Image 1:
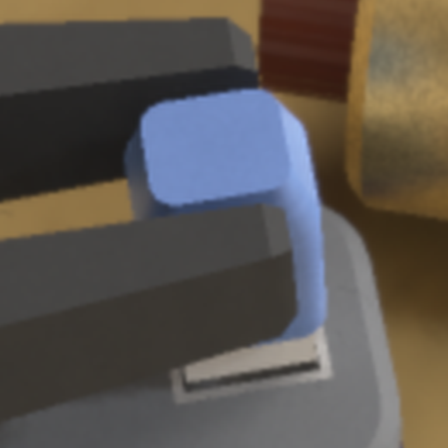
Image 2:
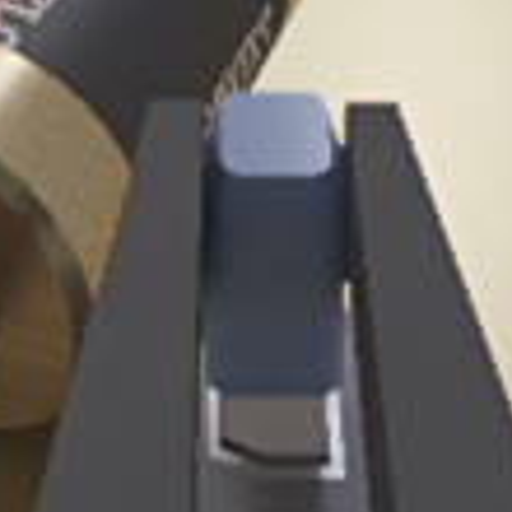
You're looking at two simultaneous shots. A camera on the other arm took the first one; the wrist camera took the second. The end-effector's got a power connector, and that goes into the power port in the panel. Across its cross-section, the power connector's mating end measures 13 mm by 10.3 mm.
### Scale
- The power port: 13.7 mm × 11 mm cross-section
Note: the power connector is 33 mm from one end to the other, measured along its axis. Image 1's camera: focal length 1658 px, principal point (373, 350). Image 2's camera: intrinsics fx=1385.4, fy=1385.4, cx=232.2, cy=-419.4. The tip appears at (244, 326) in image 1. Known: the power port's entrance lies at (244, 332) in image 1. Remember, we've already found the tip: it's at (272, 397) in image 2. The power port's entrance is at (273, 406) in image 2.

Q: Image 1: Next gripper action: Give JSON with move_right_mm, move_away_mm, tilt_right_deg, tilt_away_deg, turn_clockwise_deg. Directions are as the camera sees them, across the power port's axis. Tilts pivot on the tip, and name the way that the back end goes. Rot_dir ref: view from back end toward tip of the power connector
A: {"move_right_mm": -0.1, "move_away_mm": -0.2, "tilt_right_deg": 0, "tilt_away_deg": 0, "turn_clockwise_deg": 0}
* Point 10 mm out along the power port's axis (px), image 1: (236, 285)
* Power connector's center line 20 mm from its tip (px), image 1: (228, 225)
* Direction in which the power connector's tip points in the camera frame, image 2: [0.00, 0.95, 0.31]
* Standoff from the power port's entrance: 1.0 mm
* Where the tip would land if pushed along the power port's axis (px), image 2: (271, 405)
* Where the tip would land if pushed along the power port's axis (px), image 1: (245, 330)
